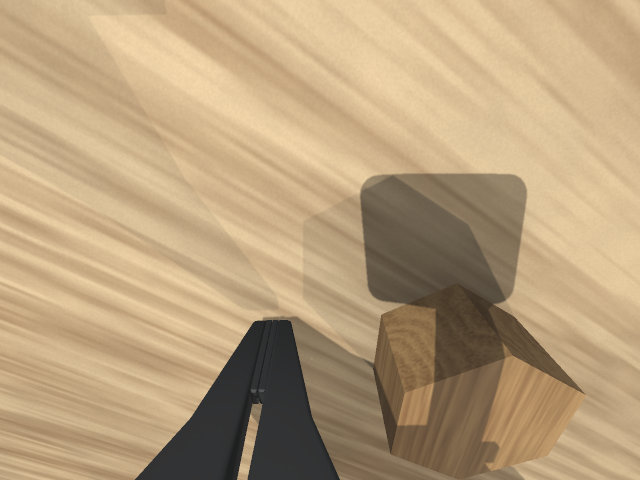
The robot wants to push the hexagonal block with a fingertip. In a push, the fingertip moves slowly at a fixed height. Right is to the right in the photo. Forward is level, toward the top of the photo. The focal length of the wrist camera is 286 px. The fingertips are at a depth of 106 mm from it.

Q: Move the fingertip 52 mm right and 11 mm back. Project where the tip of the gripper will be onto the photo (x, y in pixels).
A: (408, 346)

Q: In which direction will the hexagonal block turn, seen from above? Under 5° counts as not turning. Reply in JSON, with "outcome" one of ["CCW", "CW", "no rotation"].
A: {"outcome": "no rotation"}

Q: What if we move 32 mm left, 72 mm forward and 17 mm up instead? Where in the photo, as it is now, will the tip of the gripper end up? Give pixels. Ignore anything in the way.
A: (86, 116)

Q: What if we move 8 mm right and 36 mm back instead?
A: (298, 390)
